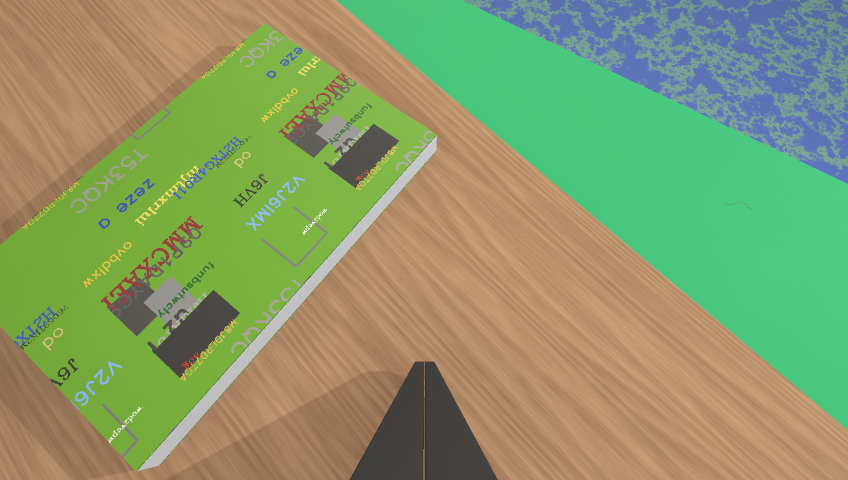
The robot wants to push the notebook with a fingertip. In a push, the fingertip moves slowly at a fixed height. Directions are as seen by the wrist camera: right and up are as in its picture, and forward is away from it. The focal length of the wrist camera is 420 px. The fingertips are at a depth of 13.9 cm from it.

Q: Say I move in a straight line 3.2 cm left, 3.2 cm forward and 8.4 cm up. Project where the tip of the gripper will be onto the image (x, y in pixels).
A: [344, 140]

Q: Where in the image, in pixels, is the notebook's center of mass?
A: [220, 209]

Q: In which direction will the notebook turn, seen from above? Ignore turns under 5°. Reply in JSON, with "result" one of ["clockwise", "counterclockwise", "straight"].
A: {"result": "counterclockwise"}
